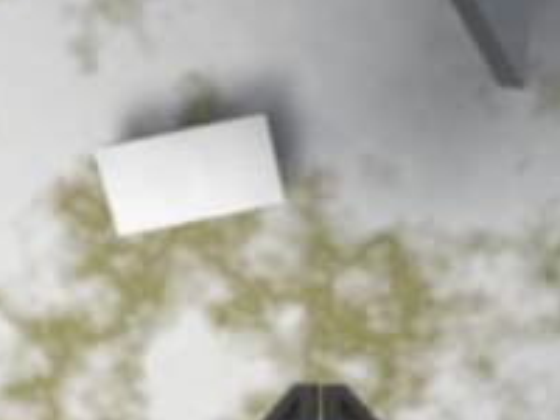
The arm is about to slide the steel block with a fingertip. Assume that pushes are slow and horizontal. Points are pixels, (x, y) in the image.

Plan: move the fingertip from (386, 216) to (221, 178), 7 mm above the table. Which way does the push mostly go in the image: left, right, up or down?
left

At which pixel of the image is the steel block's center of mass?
(196, 171)

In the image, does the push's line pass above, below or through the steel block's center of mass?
Through it

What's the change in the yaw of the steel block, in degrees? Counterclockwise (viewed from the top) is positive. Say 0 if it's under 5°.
0
